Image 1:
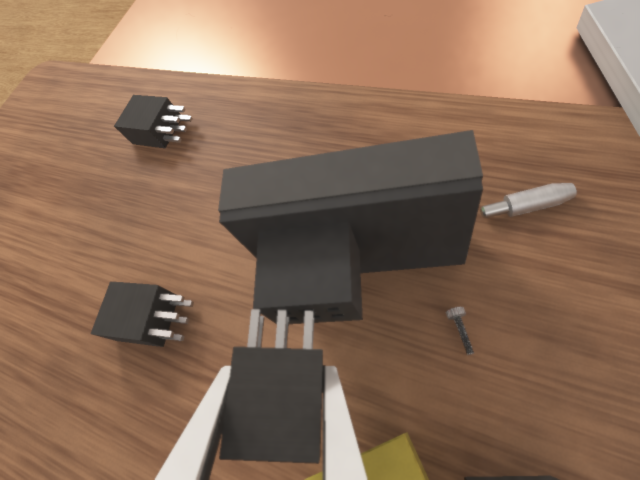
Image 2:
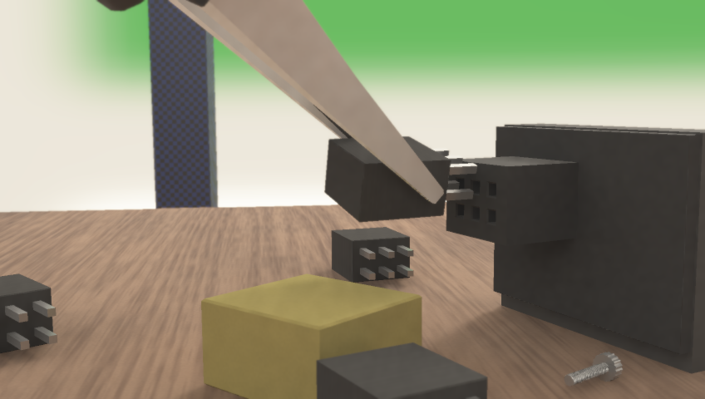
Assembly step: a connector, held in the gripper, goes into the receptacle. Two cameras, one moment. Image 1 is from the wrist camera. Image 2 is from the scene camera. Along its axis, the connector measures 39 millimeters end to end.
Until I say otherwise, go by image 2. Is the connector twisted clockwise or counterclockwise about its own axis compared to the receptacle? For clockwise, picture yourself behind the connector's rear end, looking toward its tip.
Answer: Clockwise
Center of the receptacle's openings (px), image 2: (475, 200)
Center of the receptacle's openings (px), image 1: (310, 314)
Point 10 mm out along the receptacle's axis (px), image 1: (310, 345)
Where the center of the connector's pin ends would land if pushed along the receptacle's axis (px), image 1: (284, 309)
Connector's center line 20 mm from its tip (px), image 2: (401, 176)
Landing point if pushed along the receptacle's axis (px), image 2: (463, 172)
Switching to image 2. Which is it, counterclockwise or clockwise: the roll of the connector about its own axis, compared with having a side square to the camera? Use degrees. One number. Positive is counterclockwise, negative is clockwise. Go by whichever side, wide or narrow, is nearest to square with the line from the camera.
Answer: -19
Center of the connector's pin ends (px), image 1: (283, 314)
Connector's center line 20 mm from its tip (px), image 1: (278, 383)
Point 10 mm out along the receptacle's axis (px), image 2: (447, 202)
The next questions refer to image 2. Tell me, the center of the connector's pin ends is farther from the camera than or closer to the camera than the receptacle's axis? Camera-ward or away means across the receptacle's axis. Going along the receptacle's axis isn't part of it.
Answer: Farther
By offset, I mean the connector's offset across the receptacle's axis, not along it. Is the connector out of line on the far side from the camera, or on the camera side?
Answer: On the far side from the camera, 5.3 mm.
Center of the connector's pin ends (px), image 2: (458, 172)
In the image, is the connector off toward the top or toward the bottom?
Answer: Top
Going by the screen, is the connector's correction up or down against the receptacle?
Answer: The correction is down on the screen.
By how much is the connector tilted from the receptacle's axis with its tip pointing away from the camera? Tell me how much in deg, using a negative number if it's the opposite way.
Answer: -2
